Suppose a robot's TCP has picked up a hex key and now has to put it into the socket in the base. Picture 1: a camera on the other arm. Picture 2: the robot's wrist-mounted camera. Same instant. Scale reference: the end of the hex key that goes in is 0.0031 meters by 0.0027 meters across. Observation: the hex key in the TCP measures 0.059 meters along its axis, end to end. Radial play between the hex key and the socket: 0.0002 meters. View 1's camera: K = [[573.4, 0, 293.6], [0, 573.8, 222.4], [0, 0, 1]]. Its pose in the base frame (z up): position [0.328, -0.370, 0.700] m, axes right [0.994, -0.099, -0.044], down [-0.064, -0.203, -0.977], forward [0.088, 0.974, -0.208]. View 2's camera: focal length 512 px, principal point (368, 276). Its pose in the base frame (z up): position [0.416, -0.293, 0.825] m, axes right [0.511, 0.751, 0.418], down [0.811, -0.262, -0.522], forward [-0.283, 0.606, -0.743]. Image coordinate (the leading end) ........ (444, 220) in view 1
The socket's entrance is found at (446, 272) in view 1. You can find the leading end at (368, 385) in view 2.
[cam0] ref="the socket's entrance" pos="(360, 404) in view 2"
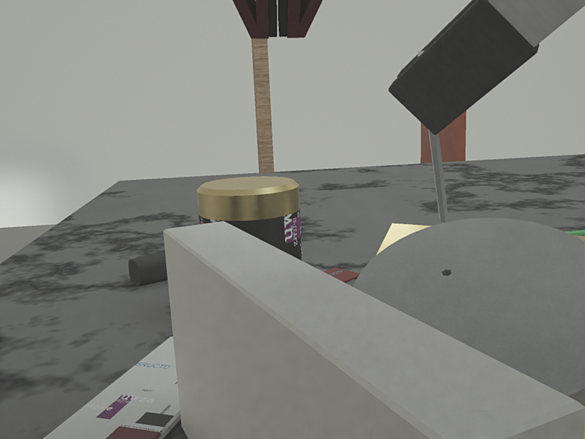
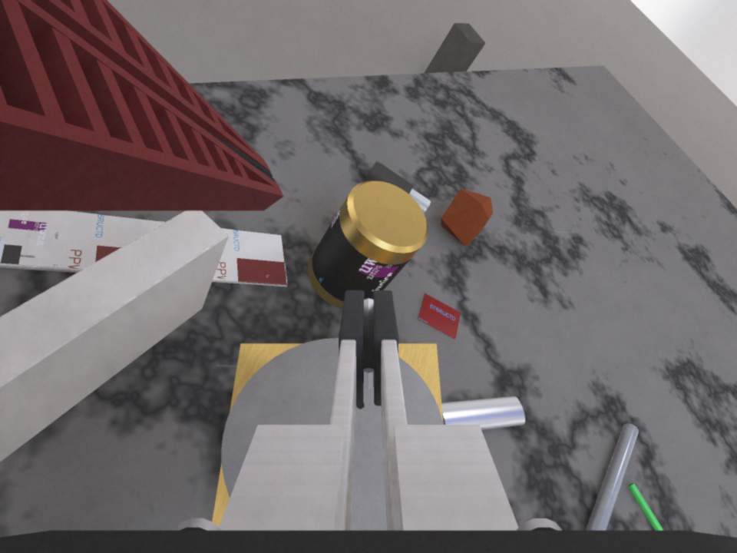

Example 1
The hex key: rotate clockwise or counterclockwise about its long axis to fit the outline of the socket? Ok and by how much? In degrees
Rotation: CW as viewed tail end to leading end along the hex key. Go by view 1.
Hard to tell from this view: probably between 8.0 degrees clockwise and 24.0 degrees counterclockwise. A closer look or another angle would help.
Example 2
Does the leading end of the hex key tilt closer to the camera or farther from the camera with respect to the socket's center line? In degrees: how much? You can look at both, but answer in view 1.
0.0 degrees
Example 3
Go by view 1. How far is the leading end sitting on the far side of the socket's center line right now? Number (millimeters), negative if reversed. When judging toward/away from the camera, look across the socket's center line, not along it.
3.2
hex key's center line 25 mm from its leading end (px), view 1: (436, 155)
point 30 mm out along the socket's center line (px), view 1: (437, 202)
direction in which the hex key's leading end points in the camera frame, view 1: [0.24, 0.80, 0.55]
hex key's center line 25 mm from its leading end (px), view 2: (368, 356)
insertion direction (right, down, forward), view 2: [0.00, 0.57, 0.82]
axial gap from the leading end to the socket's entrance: 20.3 mm
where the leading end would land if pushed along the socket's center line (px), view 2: (368, 405)
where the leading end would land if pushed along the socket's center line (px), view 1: (449, 266)
